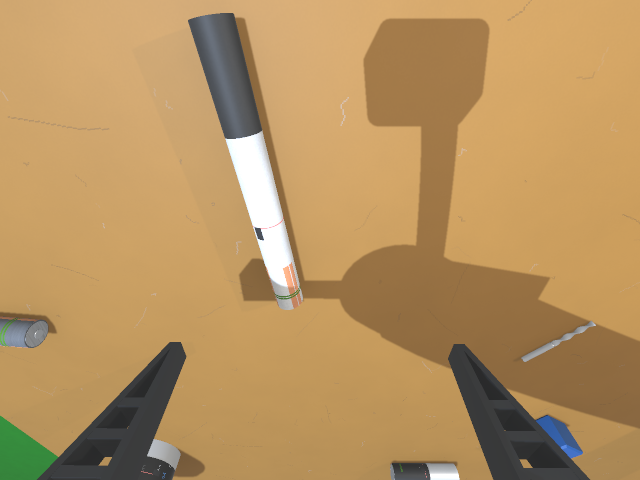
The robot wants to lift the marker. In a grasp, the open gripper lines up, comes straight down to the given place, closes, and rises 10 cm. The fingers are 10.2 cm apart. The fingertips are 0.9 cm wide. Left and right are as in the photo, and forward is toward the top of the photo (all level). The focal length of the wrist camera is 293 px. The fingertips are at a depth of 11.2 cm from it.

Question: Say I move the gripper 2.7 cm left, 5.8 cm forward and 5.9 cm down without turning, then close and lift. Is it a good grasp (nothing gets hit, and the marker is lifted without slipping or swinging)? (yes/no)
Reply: yes
